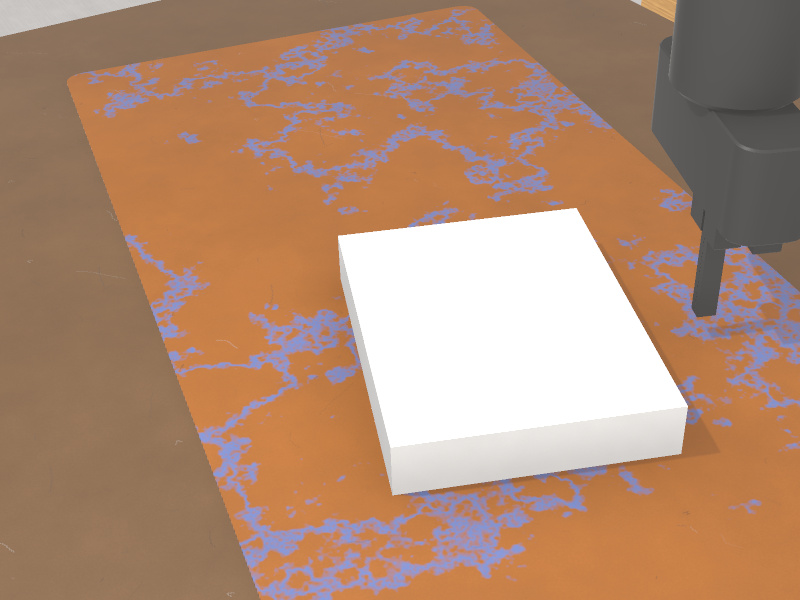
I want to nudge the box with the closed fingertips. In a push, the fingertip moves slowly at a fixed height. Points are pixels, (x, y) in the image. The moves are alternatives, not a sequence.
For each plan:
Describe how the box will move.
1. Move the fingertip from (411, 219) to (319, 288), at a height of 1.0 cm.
It slides, and turns counterclockwise by about 15° (seen from above).
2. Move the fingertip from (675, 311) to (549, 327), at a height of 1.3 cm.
It slides along with almost no turn.
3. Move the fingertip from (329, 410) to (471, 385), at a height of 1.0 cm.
It slides, and turns counterclockwise by about 15° (seen from above).
